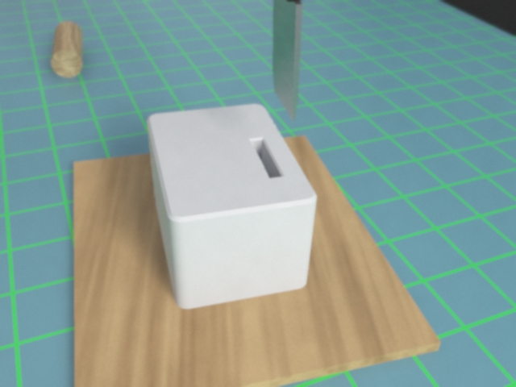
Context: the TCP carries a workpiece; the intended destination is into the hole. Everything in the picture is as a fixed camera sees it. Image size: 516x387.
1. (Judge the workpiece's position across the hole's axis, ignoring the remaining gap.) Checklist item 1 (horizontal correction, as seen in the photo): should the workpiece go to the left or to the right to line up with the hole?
Left

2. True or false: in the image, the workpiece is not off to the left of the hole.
True

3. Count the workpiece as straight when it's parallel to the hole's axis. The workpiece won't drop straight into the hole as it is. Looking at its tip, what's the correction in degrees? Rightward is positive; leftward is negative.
-2°

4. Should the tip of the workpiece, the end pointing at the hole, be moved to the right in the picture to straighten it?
No
